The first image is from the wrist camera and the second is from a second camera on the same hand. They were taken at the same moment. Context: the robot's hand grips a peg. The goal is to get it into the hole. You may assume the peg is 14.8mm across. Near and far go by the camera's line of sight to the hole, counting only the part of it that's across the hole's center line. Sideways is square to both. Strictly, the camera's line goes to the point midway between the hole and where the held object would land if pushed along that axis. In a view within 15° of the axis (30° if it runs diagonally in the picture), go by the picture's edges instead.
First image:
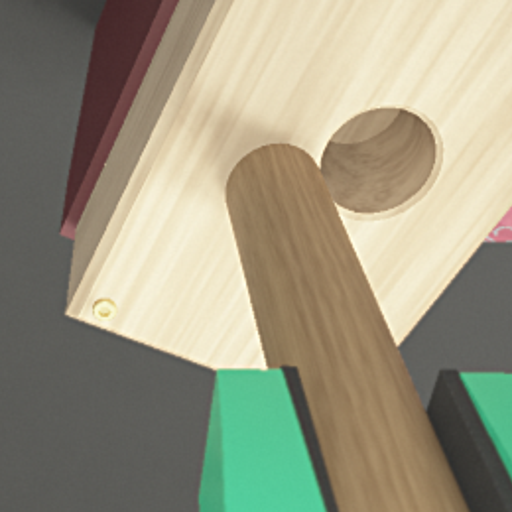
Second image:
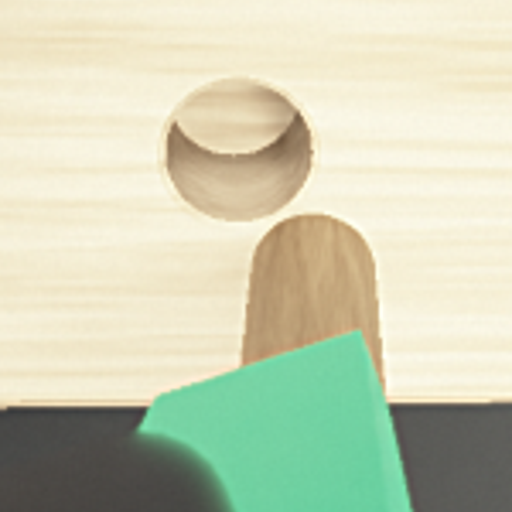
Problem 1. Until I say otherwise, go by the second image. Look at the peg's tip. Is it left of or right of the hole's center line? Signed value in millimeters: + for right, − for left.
6.8

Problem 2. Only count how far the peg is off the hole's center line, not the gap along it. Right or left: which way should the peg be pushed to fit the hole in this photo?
It should be pushed to the left.

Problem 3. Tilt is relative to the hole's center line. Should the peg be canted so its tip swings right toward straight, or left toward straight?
Left

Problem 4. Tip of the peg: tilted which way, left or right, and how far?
4.0° to the right

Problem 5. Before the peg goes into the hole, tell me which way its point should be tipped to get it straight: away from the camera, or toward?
Toward

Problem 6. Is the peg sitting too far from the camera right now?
Yes

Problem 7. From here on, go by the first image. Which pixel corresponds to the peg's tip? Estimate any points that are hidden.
(272, 186)

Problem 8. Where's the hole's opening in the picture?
(378, 165)

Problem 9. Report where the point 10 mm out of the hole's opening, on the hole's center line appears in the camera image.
(389, 197)

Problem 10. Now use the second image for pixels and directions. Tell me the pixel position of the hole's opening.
(239, 155)

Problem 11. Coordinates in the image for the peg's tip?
(313, 268)

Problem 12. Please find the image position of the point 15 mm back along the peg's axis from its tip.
(312, 318)

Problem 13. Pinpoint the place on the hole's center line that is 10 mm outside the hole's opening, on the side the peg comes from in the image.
(242, 185)

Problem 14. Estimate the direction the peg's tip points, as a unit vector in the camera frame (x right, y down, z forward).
[0.00, -0.29, 0.96]

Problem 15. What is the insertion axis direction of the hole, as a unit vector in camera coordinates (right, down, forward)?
[-0.07, -0.32, 0.94]

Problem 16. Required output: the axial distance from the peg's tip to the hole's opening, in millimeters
1.9

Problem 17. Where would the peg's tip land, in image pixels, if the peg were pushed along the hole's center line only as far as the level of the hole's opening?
(312, 262)

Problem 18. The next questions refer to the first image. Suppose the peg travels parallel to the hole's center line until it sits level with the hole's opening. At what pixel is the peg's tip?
(271, 181)

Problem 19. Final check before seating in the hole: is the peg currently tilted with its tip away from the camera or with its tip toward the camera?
It is tilted with its tip 1.8° away from the camera.

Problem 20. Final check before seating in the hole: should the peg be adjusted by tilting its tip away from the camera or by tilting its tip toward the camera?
It should be adjusted by tilting its tip 1.8° toward the camera.
